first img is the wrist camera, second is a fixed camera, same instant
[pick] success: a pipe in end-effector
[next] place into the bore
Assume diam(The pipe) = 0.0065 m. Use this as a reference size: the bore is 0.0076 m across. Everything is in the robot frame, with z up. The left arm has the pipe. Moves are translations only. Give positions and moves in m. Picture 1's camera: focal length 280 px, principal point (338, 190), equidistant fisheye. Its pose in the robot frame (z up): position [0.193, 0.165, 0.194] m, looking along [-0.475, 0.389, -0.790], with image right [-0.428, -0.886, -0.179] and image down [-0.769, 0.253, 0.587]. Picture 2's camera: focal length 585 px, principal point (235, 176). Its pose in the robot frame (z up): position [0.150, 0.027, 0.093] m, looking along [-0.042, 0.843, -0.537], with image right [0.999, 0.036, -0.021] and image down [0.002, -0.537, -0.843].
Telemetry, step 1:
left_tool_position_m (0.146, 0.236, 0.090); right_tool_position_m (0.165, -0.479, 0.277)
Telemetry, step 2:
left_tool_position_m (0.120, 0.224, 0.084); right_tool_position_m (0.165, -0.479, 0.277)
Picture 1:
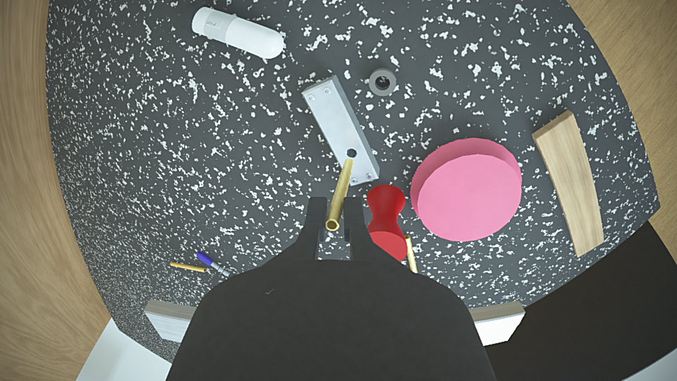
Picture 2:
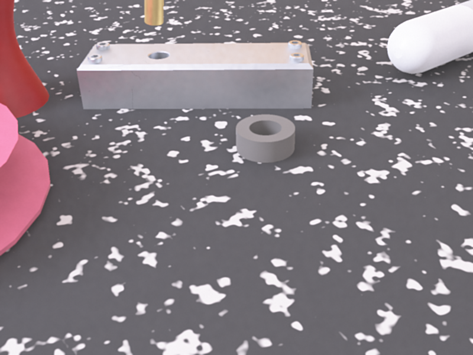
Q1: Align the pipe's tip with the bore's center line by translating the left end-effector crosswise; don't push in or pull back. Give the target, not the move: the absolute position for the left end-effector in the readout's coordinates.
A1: (0.121, 0.224, 0.084)

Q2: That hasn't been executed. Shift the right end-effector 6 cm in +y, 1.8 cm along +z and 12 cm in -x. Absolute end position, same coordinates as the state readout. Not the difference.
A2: (0.045, -0.419, 0.295)
